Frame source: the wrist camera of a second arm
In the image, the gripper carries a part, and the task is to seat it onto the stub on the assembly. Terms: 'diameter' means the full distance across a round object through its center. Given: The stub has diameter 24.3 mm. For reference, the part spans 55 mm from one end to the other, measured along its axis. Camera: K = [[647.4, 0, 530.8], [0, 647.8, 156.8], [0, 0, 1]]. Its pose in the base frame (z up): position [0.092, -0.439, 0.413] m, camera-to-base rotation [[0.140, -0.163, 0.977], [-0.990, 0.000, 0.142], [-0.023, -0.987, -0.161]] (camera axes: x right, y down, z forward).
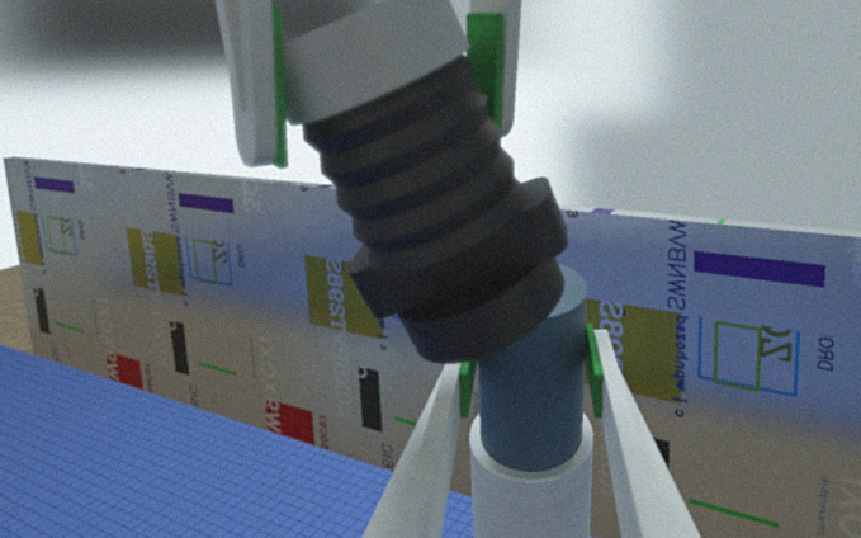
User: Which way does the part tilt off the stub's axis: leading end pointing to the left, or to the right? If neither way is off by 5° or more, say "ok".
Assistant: right
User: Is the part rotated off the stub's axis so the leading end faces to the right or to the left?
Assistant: right
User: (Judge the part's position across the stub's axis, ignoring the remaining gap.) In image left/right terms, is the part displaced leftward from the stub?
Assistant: Yes
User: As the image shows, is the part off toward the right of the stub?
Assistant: No
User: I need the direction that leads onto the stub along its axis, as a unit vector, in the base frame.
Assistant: [0.17, 0.05, -0.98]
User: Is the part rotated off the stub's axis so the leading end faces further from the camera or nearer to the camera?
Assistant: nearer
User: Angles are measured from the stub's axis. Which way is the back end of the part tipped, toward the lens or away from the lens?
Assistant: Away from the lens
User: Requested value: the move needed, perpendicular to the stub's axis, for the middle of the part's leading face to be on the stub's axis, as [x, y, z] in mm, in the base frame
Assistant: [23.5, -4.2, 4.0]
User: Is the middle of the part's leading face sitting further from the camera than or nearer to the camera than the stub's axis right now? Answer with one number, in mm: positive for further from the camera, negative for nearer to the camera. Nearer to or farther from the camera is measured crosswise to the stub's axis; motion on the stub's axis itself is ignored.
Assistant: -22.8
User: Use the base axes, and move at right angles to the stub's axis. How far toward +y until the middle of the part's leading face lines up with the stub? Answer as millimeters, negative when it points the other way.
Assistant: -4.2
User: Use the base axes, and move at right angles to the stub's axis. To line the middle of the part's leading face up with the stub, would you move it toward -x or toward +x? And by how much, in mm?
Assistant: +x, 23.5 mm
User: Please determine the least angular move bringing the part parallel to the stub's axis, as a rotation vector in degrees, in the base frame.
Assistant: [22, 1, 4]
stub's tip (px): (531, 286)
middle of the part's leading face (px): (490, 309)
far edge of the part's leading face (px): (493, 272)
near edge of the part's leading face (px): (486, 357)
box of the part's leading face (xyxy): [415, 263, 565, 365]
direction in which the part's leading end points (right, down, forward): [0.38, 0.88, 0.28]
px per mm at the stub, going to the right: 4.6
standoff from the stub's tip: 9.1 mm
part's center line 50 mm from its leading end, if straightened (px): (482, 27)
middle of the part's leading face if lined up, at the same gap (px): (531, 249)
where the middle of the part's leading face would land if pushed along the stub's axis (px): (491, 352)
